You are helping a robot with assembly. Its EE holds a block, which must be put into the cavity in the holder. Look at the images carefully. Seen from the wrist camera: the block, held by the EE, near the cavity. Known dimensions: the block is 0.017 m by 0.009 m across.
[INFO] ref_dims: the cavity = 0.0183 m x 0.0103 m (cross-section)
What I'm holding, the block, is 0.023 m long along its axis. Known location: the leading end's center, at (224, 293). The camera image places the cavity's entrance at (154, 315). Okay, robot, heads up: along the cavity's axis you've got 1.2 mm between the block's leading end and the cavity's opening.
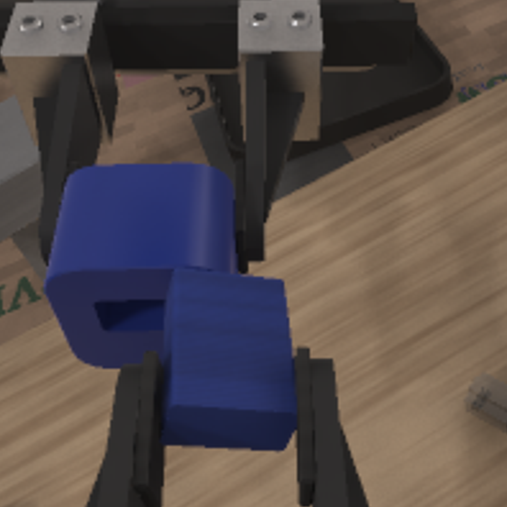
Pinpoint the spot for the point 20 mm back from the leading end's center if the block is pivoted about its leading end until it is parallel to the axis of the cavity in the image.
(220, 423)
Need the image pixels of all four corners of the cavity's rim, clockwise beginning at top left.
(92, 301), (209, 298), (213, 329), (103, 332)
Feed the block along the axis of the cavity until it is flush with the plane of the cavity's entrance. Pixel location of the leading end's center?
(224, 286)
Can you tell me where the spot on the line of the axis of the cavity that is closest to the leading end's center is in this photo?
(154, 322)
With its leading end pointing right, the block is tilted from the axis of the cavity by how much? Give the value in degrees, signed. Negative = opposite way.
-3
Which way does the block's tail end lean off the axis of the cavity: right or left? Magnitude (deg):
Right, 3°
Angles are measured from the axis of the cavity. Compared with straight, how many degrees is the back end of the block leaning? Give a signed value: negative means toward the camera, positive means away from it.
-11°
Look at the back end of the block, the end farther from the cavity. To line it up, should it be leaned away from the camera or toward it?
Away
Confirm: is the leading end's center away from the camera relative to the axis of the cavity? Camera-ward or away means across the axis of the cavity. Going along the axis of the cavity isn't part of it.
No
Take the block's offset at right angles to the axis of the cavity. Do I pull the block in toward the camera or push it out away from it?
Push it out away from the camera, 9.8 mm.
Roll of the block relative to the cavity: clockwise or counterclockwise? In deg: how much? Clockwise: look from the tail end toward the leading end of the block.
Clockwise, 16°
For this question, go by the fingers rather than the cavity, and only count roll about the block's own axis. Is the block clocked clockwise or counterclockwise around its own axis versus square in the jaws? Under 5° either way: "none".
Clockwise
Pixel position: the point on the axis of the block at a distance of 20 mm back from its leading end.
(229, 409)
